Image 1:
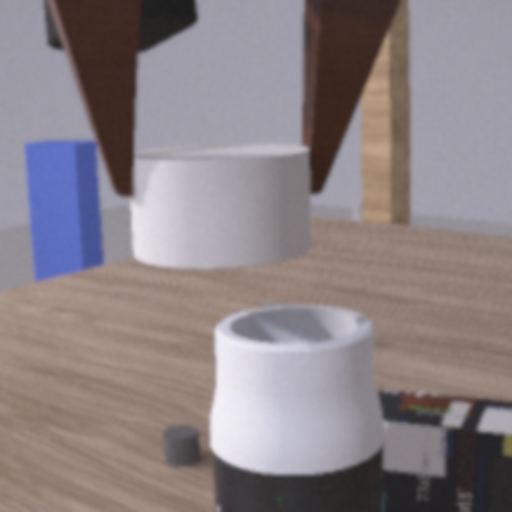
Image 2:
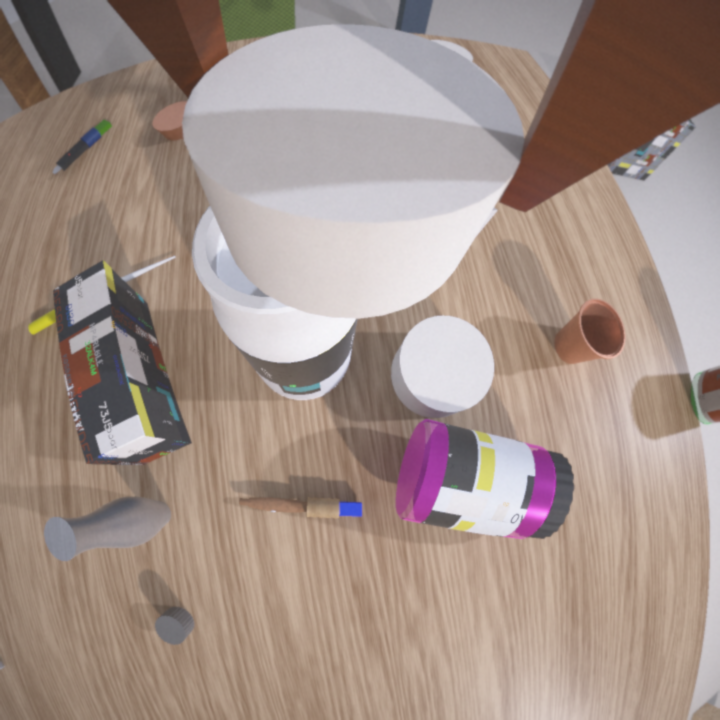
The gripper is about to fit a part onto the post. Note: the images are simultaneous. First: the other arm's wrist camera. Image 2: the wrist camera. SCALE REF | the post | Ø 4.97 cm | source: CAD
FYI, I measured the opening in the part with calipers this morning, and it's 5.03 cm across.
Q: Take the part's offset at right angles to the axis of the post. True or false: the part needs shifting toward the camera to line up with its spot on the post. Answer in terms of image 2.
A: False

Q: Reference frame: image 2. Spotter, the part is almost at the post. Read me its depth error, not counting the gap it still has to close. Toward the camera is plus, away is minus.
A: +12.3 mm

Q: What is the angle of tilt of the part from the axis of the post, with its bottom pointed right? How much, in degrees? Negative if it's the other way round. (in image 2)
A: 0

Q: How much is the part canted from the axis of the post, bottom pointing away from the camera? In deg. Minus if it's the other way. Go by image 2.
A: 0

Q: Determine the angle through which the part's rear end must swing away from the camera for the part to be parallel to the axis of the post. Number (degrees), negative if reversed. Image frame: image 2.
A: 0
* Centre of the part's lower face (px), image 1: [222, 250]
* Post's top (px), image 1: [294, 324]
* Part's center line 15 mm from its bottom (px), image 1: [220, 200]
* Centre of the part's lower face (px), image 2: [347, 204]
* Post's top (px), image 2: [274, 232]
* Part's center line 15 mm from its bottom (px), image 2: [351, 154]
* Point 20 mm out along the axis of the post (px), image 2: [264, 187]
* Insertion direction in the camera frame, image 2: [-0.08, 0.26, 0.96]
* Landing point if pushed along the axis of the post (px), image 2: [342, 262]
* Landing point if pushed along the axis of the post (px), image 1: [226, 332]

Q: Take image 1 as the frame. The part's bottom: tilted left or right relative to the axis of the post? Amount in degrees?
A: 0°
